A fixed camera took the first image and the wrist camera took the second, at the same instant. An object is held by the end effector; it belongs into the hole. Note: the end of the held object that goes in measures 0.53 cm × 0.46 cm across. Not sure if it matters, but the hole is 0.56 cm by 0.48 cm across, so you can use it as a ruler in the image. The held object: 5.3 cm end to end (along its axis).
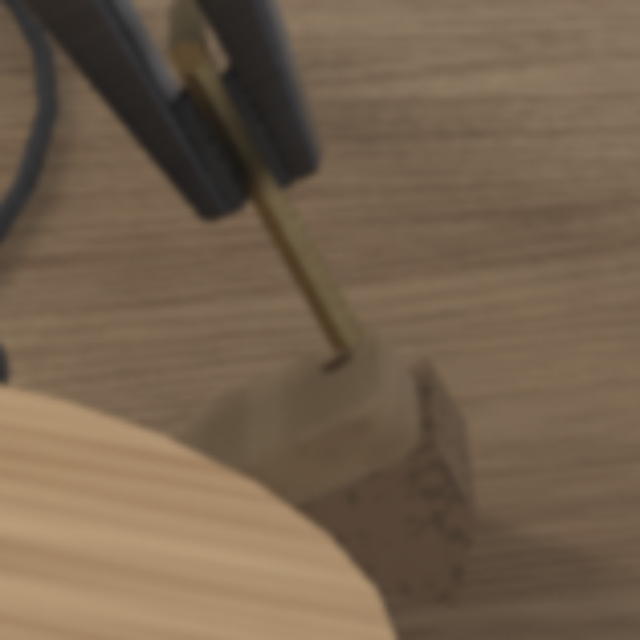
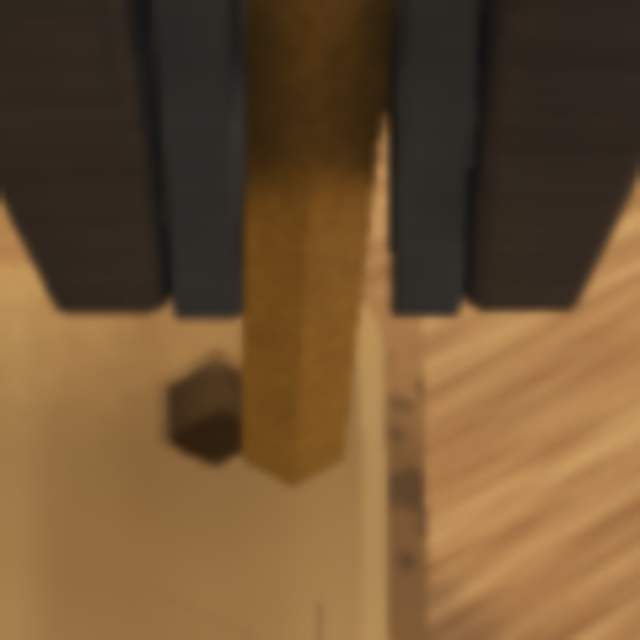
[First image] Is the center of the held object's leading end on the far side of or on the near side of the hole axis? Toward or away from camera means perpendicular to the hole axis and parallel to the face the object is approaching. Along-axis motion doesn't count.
Near side
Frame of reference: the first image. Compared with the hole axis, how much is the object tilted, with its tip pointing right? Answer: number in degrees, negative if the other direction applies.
-1
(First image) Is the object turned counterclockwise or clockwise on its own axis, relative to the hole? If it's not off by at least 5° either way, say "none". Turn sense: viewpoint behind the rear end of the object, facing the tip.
none
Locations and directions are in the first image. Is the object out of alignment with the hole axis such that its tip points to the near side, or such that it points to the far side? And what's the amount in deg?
2° to the far side
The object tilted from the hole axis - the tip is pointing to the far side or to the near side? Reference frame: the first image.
Far side
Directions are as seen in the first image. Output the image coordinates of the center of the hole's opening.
[335, 362]
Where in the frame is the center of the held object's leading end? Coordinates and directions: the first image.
[349, 342]
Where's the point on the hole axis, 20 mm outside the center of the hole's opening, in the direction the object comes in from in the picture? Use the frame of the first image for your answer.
[268, 249]
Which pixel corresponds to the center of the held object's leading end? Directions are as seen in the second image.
[292, 435]
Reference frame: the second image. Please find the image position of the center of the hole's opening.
[216, 409]
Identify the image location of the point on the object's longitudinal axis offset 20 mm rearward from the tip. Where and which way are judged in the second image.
[303, 249]
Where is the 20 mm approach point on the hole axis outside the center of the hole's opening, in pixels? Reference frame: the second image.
[197, 213]
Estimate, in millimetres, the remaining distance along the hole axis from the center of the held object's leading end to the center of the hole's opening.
2.8 mm
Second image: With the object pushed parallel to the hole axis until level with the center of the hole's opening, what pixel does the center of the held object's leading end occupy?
[293, 458]
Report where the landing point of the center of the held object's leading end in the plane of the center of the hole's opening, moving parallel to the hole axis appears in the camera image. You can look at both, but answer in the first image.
[358, 358]
